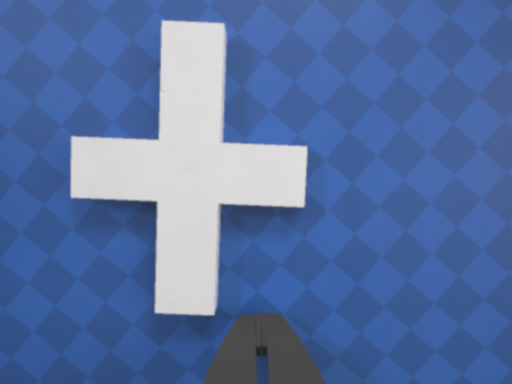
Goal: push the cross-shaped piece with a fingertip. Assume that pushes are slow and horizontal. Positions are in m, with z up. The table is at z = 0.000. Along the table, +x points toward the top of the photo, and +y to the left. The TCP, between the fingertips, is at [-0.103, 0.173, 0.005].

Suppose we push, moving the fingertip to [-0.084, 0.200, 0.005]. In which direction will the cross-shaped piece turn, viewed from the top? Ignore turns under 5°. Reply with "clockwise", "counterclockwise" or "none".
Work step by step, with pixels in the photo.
The push goes from [260, 317] to [190, 269].
In the photo, it goes mostly left.
The center of mass is at [191, 171].
The push's line passes below the center of mass.
Pushing left, below the center of mass, turns it clockwise.
Answer: clockwise
